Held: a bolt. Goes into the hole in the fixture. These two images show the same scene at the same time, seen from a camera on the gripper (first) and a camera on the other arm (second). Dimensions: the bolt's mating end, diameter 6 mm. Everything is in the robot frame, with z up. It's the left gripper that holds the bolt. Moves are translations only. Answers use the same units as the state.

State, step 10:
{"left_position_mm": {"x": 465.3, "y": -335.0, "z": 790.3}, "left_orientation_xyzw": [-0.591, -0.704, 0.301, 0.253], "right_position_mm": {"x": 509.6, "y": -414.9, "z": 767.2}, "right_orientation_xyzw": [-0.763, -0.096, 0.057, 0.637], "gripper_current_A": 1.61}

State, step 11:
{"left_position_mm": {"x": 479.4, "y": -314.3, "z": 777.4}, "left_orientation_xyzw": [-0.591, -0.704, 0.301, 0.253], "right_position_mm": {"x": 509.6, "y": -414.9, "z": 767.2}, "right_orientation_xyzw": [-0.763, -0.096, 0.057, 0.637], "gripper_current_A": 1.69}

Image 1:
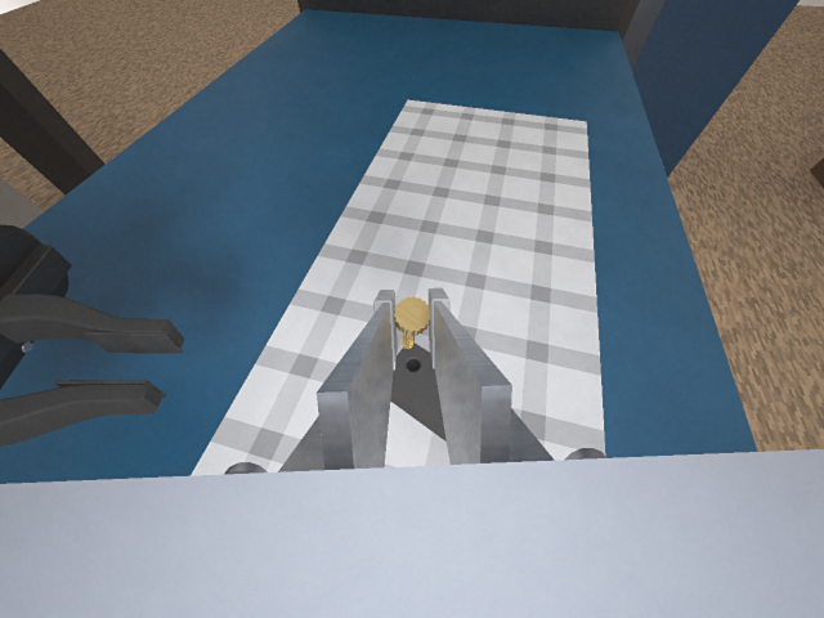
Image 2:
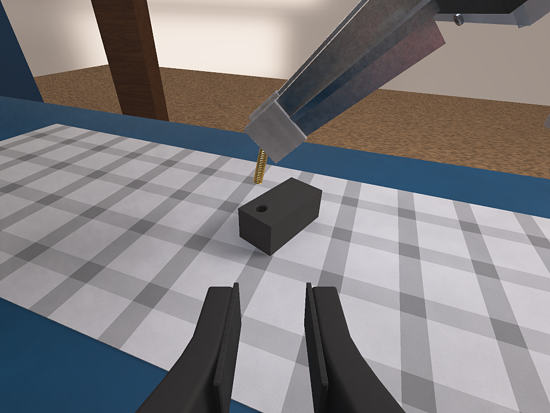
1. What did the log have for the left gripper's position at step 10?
{"x": 465.3, "y": -335.0, "z": 790.3}
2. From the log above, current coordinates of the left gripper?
{"x": 479.4, "y": -314.3, "z": 777.4}
